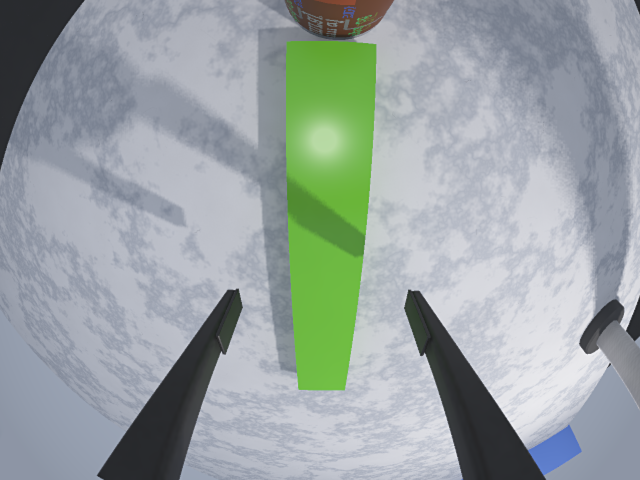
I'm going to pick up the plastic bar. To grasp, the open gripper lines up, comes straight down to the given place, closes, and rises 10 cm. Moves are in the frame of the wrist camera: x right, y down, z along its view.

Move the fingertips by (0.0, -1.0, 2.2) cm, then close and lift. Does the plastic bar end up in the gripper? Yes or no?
No

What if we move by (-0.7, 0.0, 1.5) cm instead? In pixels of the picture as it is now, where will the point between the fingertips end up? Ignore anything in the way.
(309, 293)

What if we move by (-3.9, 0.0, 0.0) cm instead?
(243, 298)

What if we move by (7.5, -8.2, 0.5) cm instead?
(454, 146)

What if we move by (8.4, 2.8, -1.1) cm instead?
(482, 348)

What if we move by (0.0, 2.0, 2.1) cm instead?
(322, 325)

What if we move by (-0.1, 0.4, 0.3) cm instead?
(320, 307)

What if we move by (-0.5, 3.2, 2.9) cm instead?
(314, 340)

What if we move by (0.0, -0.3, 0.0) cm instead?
(323, 293)
